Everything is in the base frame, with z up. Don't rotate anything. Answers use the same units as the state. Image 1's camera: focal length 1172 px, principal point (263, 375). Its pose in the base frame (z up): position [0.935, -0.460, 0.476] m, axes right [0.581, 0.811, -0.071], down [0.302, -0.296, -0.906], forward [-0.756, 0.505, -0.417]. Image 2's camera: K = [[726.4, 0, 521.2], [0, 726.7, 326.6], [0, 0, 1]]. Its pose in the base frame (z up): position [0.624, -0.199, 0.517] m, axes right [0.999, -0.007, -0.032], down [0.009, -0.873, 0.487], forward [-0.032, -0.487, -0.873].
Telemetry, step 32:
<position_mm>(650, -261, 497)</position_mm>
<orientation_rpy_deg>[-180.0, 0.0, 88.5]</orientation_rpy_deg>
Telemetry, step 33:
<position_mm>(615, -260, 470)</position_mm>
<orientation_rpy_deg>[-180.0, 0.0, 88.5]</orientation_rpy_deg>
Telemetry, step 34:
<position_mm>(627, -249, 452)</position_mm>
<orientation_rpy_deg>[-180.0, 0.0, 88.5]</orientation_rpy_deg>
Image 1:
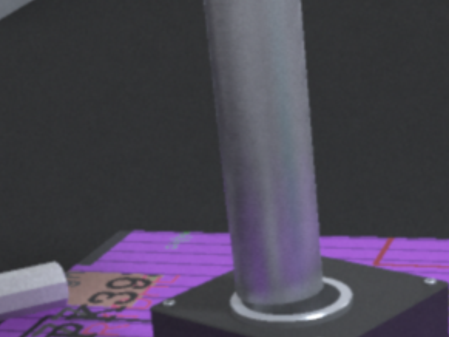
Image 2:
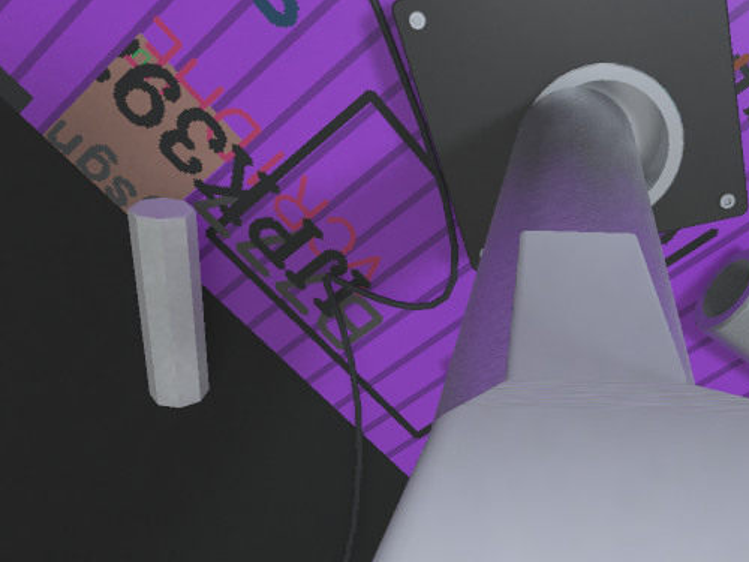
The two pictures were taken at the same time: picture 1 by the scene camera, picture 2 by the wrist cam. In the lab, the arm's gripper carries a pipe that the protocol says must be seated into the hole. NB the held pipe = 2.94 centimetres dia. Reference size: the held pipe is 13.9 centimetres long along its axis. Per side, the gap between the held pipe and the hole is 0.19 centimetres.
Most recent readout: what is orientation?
[-180.0, 0.0, 88.5]

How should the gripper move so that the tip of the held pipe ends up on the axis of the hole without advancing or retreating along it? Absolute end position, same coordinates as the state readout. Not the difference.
(634, -249, 452)

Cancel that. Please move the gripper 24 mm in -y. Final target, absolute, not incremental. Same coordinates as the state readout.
(627, -273, 452)
